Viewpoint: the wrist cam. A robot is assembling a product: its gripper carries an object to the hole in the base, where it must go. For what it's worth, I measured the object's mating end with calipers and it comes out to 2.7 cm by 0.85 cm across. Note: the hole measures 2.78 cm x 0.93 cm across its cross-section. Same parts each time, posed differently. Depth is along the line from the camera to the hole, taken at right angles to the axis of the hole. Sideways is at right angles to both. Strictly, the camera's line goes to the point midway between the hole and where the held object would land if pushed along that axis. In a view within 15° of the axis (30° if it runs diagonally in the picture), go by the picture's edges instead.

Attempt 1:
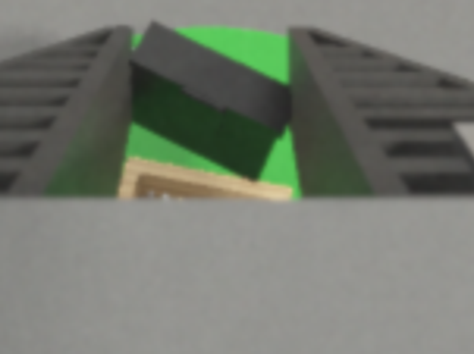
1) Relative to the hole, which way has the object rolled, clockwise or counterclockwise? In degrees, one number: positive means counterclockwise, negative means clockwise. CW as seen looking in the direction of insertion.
-11.6

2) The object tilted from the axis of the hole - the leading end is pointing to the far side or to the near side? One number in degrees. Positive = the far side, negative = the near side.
2.5

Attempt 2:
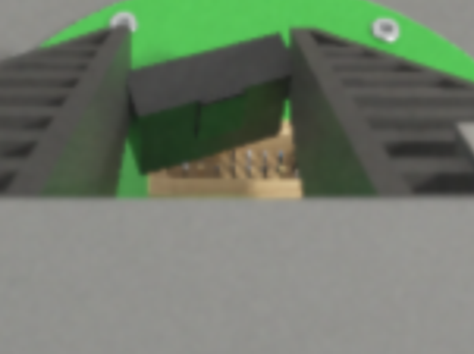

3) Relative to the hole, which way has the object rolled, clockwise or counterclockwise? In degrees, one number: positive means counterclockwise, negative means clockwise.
20.2

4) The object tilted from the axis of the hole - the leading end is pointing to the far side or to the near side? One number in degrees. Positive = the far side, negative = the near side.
-1.2

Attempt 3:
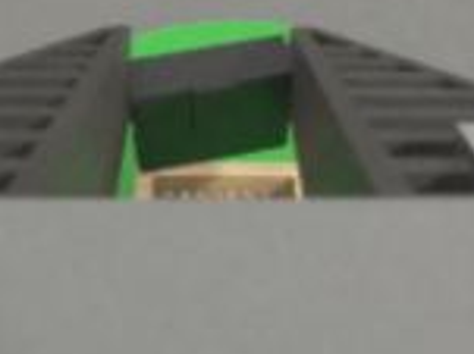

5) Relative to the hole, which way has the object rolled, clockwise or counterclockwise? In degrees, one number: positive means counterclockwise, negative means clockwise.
13.1

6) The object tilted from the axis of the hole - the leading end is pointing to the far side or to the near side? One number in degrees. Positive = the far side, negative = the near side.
-7.0

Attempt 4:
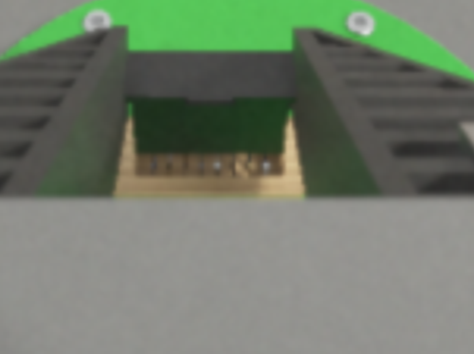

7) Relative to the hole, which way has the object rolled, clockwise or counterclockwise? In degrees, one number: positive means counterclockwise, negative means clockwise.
0.0

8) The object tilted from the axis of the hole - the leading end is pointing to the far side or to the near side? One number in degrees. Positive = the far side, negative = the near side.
0.0

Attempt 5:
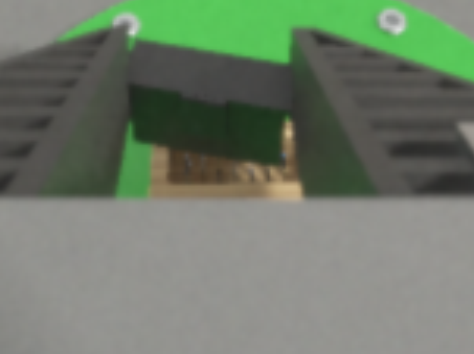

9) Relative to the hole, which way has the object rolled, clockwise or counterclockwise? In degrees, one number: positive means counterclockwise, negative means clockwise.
-11.0

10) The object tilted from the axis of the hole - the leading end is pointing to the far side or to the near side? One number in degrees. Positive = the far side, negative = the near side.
-1.2

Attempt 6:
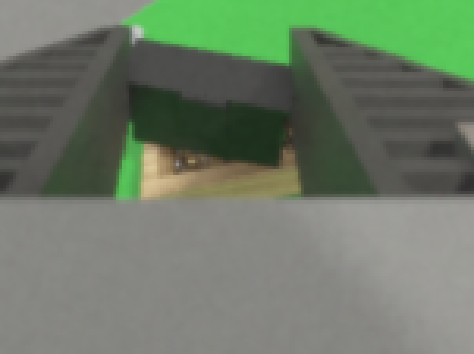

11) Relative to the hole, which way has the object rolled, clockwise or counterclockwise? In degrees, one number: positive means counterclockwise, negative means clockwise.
-12.1

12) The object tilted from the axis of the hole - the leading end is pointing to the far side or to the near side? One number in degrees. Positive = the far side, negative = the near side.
10.5

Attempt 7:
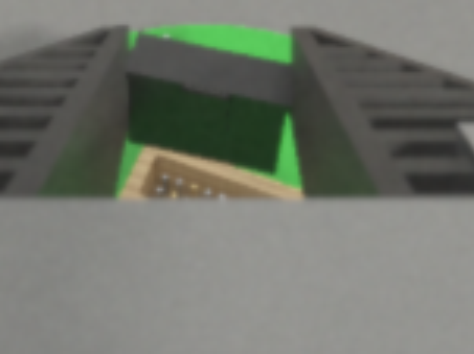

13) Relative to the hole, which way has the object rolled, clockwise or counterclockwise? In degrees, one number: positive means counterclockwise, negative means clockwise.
7.8

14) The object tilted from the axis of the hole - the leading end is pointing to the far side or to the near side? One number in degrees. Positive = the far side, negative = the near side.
-4.2

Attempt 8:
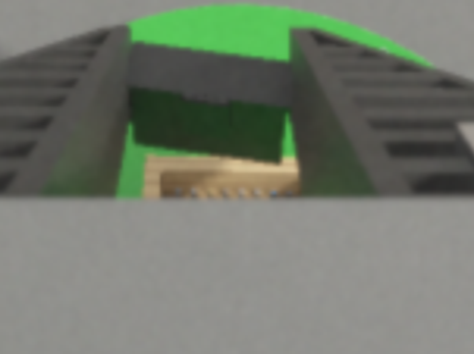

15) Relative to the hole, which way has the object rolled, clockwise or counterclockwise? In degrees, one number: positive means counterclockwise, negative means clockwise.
-8.6

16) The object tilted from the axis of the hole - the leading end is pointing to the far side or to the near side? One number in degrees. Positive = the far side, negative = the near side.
-0.9
